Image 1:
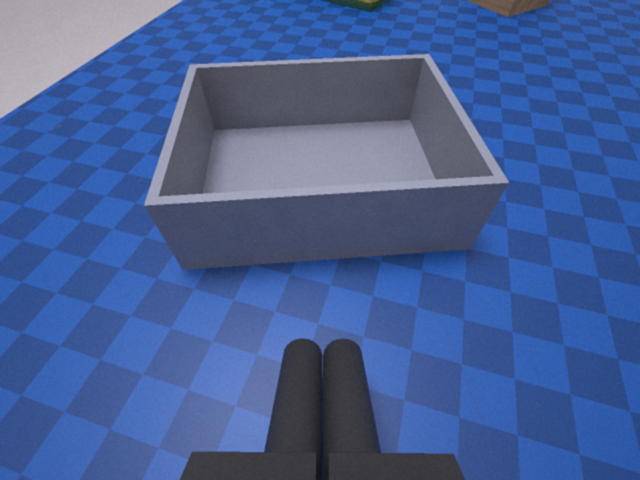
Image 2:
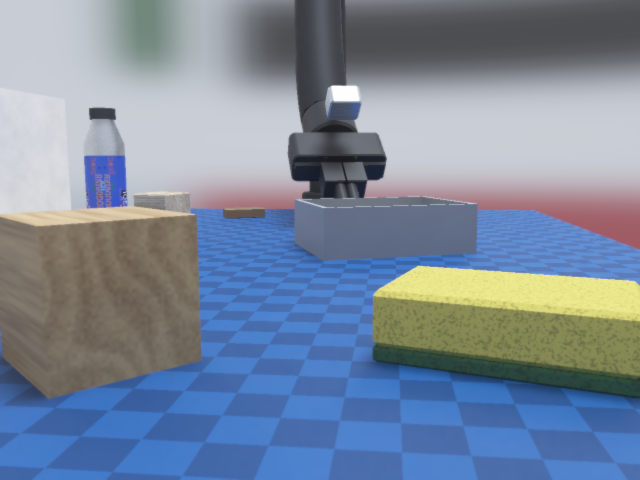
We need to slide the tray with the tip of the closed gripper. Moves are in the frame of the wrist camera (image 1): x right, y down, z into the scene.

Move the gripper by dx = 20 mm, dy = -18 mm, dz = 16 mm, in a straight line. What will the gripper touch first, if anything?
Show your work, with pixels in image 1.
Path of the gripper's tip: (322, 366) to (376, 300)
Height above the table: 15 mm to 13 mm
Nothing is in the way.
Answer: Nothing
